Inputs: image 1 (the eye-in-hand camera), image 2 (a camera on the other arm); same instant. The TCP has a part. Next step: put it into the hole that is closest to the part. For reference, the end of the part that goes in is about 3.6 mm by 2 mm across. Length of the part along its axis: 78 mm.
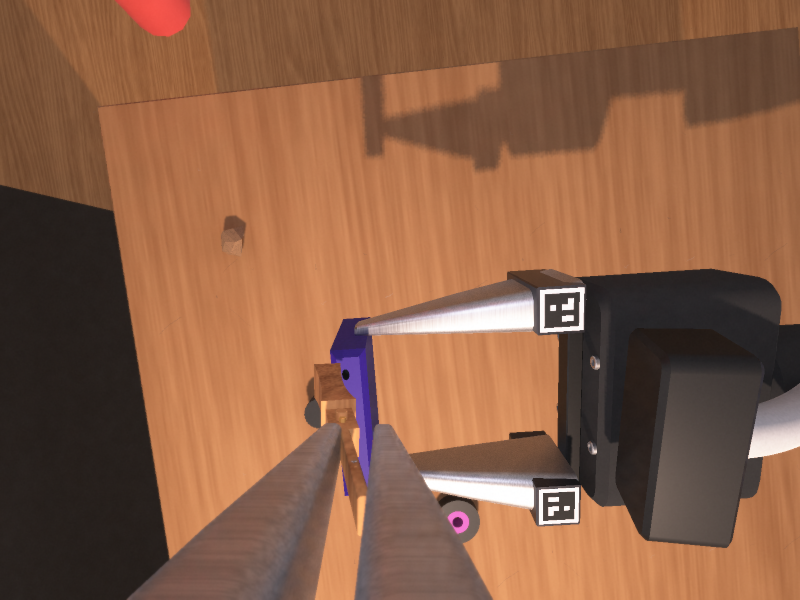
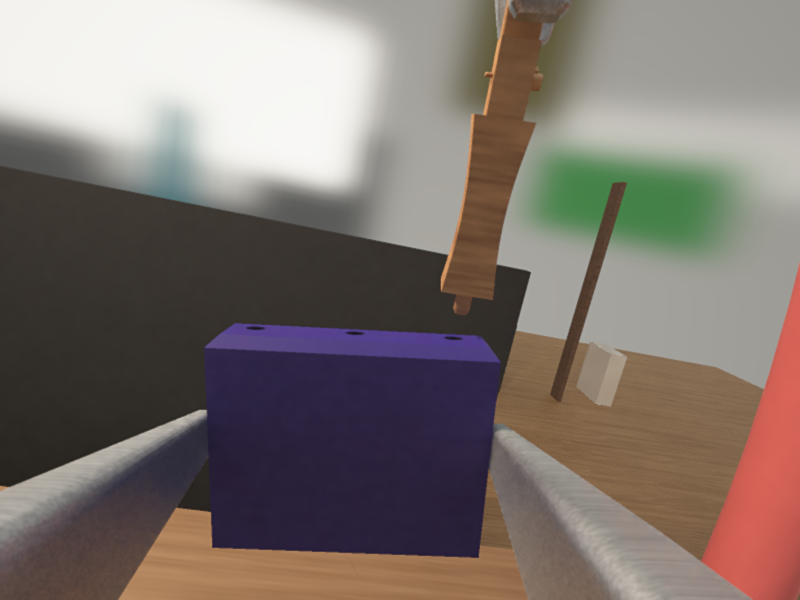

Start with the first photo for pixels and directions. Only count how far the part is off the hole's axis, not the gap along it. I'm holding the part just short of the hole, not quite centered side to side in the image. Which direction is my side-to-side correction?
Rightward.

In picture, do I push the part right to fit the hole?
Yes

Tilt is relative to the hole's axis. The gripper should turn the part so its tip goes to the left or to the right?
So the tip goes to the right.

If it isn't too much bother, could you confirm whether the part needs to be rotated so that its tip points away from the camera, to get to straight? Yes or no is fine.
No
